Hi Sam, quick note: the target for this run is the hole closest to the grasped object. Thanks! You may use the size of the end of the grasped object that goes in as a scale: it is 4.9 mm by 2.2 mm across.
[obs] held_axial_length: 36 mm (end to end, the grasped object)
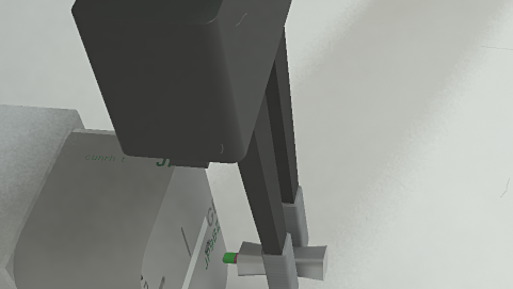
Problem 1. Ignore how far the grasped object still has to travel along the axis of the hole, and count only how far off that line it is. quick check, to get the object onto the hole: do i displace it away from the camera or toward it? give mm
toward the camera, 4.6 mm

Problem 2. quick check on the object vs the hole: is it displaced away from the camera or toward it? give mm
away from the camera, 4.6 mm

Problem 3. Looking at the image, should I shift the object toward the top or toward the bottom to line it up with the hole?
Shift it toward the top of the image.

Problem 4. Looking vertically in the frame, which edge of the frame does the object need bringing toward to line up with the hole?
The top edge

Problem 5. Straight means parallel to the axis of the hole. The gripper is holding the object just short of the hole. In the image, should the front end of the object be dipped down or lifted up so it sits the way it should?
up

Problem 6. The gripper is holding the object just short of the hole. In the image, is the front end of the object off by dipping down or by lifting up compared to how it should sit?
down
